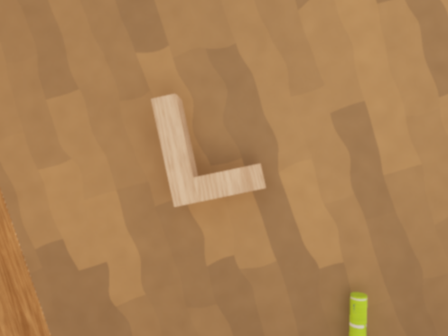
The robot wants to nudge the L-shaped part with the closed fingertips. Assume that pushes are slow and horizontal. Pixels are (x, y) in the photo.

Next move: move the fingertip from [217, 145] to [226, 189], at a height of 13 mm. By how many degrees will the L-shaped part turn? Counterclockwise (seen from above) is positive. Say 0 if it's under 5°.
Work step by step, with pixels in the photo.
In the photo, it goes mostly down.
The center of mass is at [198, 163].
The push's line passes right of the center of mass.
Pushing down, right of the center of mass, turns it clockwise.
Answer: -15
